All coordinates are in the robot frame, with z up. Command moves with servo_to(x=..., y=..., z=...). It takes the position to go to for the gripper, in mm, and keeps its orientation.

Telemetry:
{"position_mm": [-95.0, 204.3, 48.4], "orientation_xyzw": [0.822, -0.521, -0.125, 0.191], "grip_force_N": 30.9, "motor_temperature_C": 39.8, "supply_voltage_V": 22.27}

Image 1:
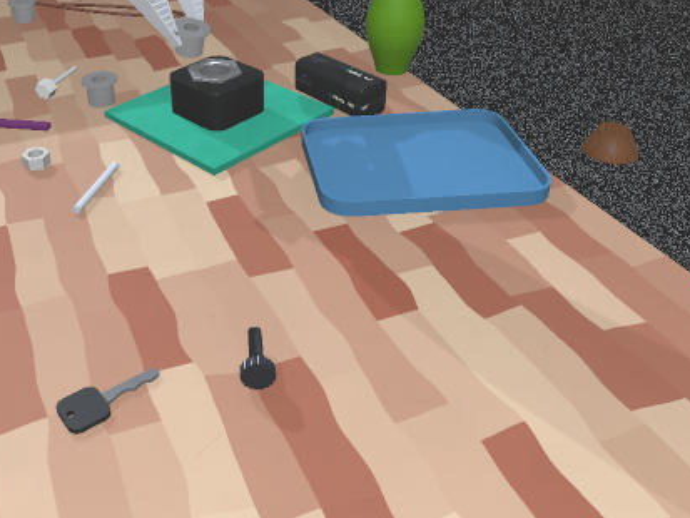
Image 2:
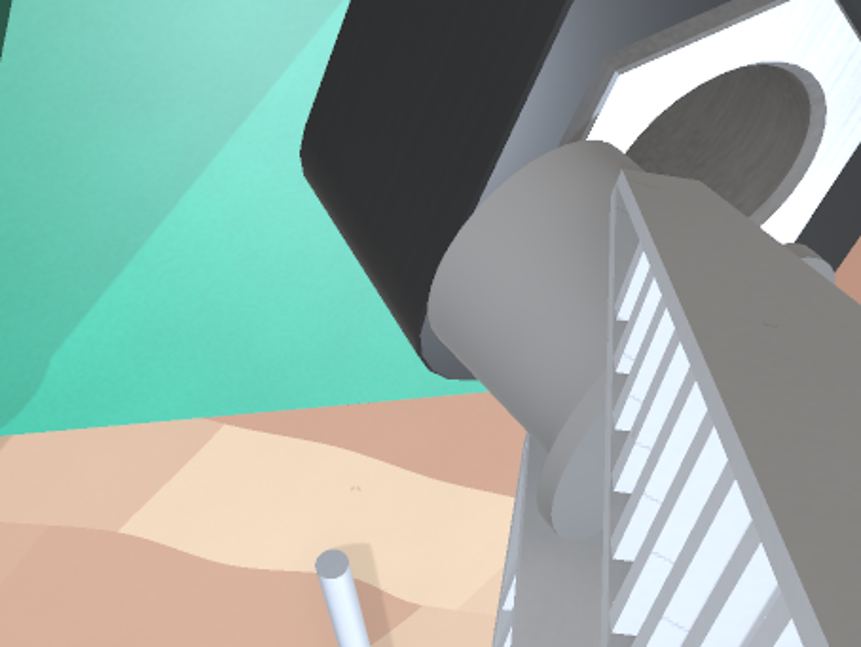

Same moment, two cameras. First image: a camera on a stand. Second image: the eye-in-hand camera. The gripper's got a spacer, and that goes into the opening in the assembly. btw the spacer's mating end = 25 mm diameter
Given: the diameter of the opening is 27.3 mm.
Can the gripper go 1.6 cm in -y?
servo_to(x=-95.0, y=188.3, z=48.4)
